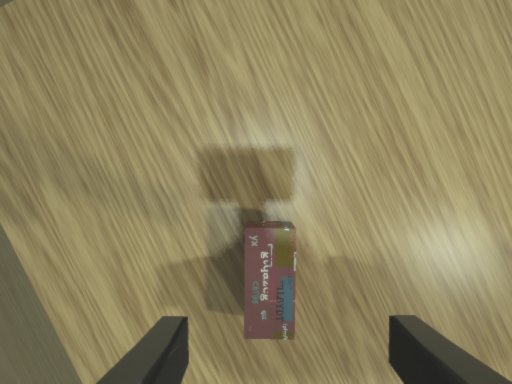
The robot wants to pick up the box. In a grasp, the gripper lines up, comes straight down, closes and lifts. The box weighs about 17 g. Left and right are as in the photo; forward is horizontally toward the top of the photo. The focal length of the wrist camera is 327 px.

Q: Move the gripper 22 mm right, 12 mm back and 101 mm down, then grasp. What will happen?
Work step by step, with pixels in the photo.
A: Open fingertips: (254, 281) and (360, 280)
Their height above the table: 15 mm
Way in: a finger hits the box at (251, 276).
Answer: A finger hits the box on the way in.
